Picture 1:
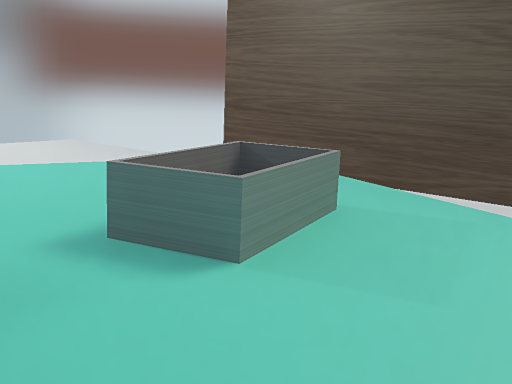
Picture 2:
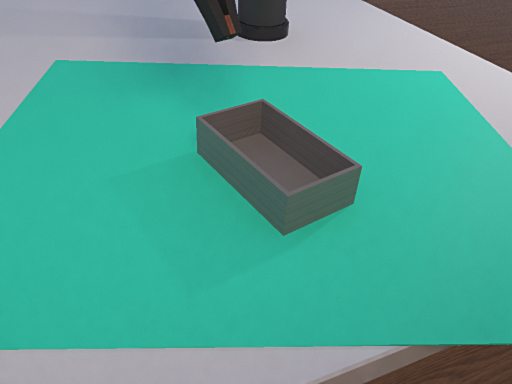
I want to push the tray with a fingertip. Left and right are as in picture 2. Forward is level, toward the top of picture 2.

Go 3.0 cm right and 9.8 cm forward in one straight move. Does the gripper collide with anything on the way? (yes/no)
no
